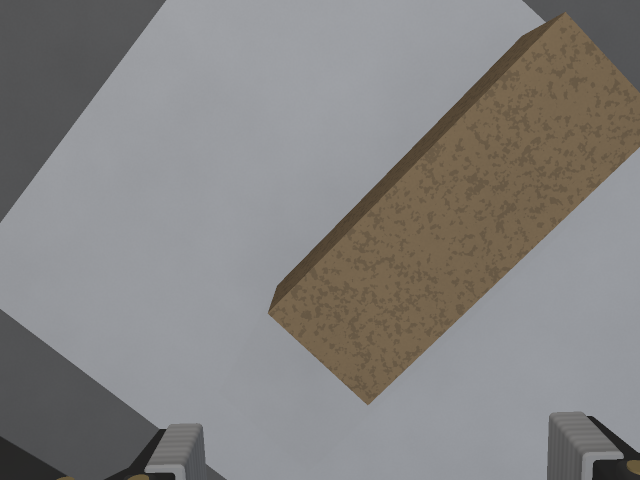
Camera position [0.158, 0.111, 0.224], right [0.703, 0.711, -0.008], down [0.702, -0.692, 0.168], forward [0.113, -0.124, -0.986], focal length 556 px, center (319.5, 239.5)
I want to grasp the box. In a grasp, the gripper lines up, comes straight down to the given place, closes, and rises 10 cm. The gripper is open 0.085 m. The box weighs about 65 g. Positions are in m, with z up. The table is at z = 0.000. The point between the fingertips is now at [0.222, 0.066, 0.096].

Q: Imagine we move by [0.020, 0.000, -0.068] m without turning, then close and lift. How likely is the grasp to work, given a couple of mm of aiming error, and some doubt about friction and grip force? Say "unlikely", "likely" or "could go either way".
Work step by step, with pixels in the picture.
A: Open fingertips: [282, 399] and [509, 392]
Their height above the table: 0.027 m
Way in: clear.
The fingers overlap it by 0.011 m from their tips.
They meet a corner or a slope.
That's too steep for friction to hold.
Answer: unlikely

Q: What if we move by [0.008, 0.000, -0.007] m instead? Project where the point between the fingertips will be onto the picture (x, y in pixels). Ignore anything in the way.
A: [395, 468]

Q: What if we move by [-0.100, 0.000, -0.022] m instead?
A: [111, 171]

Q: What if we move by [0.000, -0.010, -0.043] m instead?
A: [341, 409]

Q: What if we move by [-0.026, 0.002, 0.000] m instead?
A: [310, 387]

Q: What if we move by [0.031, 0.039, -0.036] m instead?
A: [524, 381]
